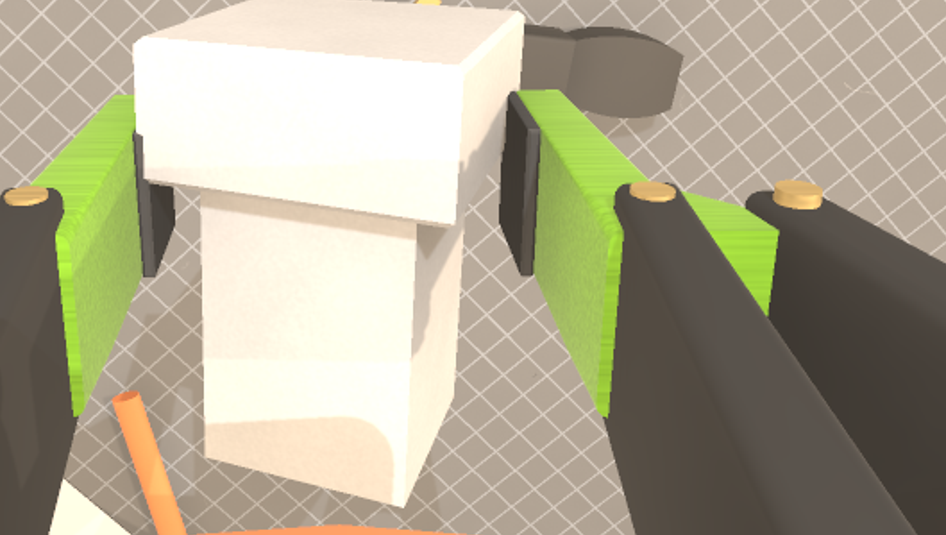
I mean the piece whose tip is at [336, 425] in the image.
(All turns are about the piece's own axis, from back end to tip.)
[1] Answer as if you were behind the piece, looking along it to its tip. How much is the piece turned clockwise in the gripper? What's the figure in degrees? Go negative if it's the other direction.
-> +20
